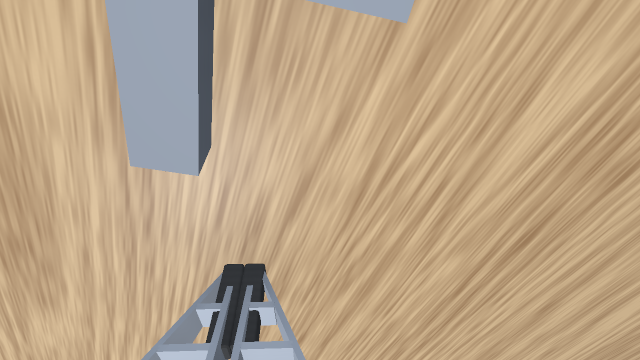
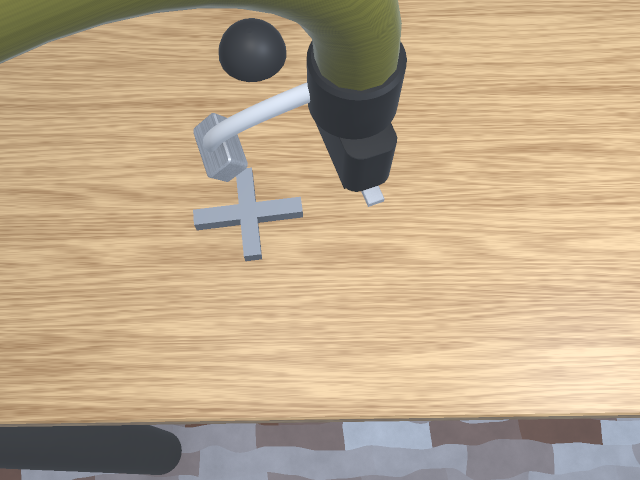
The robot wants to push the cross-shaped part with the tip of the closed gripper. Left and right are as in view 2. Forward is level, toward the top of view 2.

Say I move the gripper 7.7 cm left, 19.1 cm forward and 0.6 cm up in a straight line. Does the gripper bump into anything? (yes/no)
yes
